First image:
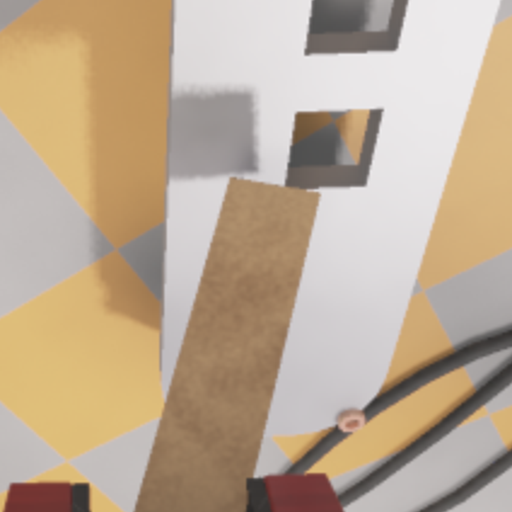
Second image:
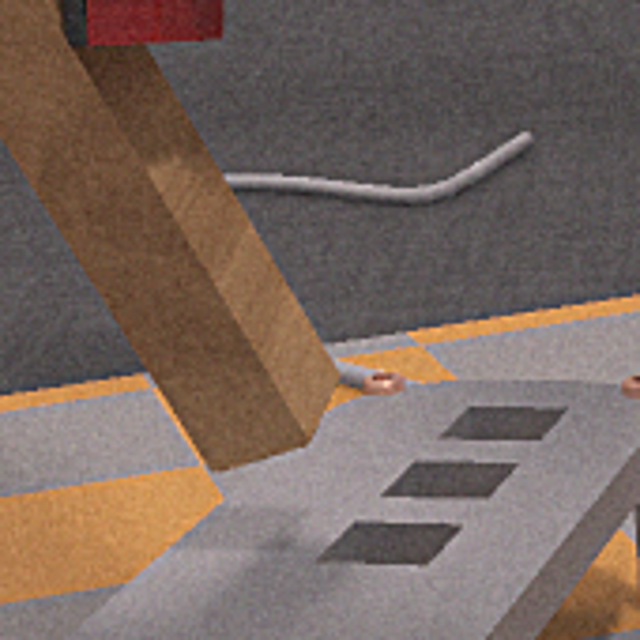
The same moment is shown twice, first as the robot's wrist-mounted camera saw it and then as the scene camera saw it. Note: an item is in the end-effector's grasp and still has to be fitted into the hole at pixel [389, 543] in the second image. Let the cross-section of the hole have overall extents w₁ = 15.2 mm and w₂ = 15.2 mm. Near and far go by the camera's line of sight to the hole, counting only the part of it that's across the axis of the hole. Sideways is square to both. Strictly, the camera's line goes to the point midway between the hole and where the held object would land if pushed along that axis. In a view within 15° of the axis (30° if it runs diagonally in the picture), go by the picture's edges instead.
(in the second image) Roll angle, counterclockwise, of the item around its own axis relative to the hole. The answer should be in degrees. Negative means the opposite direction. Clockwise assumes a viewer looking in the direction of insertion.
0

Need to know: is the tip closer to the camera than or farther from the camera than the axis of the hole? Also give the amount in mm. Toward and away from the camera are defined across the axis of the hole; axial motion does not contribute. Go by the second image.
3.5 mm farther

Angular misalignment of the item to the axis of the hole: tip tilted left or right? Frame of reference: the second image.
Right

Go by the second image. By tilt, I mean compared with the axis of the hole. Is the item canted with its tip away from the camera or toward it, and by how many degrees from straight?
Tip away from the camera, 10°
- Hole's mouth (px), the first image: (332, 150)
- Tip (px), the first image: (271, 210)
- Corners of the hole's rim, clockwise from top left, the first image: (295, 111), (384, 108), (366, 186), (283, 190)
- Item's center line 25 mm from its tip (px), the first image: (238, 335)
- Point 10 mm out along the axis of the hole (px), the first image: (343, 182)
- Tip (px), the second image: (279, 429)
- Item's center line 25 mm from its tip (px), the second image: (183, 270)
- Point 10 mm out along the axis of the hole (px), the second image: (383, 468)
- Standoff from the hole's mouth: 15.5 mm
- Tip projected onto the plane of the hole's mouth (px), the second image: (291, 543)
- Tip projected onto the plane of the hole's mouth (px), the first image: (258, 160)
